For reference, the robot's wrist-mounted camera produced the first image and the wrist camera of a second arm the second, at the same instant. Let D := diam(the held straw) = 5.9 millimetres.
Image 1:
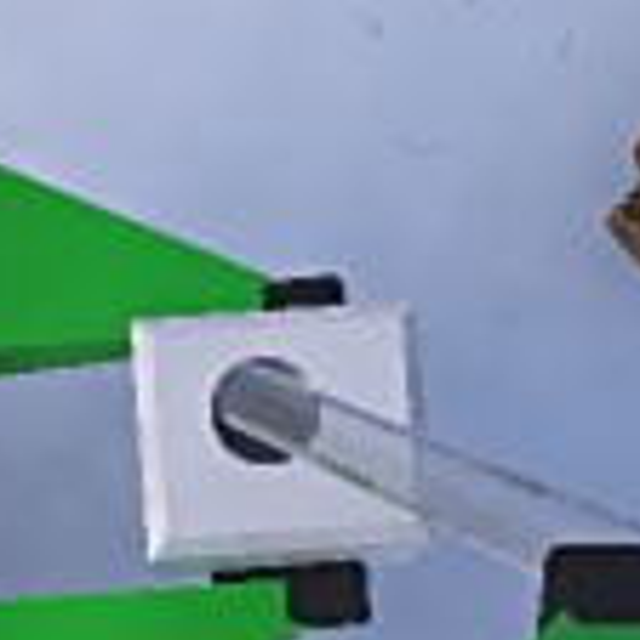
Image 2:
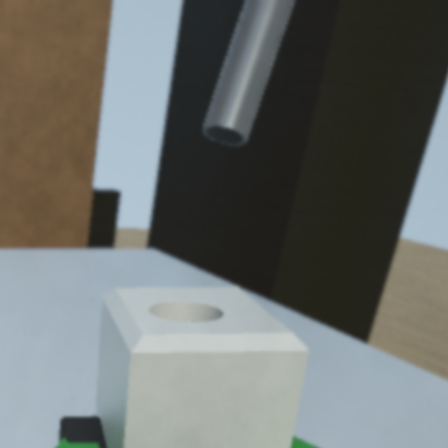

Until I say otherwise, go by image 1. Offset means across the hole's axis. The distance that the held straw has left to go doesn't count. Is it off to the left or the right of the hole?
left
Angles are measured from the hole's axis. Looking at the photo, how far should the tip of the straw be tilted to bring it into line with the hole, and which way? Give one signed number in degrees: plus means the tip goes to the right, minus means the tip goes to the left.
20°
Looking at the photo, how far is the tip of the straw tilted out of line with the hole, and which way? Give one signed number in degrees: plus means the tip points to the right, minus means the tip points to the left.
-20°
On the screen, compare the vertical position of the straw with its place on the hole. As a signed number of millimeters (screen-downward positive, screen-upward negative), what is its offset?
+2 mm
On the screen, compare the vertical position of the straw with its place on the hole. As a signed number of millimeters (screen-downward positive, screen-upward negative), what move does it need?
-2 mm
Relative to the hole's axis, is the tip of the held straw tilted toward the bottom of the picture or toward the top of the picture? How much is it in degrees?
17° up
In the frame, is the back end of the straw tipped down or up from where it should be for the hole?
down
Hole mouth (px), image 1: (265, 410)
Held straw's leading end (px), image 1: (247, 396)
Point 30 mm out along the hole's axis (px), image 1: (273, 363)
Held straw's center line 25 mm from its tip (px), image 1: (358, 446)
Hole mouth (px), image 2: (185, 311)
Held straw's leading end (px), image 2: (224, 135)
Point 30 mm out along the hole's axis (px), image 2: (210, 88)
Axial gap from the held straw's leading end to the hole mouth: 24 mm
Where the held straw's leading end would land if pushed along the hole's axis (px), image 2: (202, 315)
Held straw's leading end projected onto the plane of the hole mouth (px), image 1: (244, 431)
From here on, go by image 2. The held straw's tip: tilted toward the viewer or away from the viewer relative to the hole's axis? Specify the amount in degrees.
24° toward
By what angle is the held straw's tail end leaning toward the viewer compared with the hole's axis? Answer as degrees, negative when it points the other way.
-24
